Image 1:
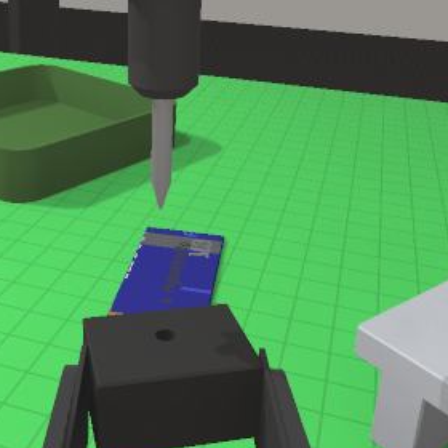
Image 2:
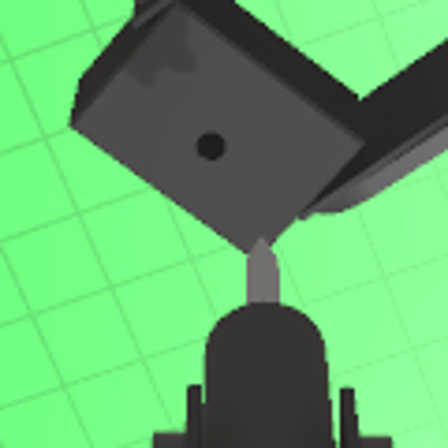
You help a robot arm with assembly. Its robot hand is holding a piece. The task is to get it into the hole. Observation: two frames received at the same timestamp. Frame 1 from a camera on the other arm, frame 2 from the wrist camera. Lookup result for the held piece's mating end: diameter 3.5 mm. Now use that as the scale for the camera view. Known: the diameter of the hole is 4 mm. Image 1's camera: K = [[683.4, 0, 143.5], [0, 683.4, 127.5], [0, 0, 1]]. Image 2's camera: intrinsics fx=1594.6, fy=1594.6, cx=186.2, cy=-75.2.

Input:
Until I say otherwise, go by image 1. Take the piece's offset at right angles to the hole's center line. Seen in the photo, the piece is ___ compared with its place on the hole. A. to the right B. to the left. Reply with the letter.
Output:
B
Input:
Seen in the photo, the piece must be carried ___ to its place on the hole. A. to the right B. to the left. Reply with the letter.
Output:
A
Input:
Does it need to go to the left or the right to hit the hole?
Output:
right
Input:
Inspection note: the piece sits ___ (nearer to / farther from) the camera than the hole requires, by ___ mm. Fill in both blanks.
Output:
Nearer to, 7 mm
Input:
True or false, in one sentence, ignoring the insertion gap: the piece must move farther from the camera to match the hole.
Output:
True, it must move farther from the camera.
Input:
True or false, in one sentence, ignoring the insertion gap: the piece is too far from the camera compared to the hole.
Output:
False, it is not too far from the camera.
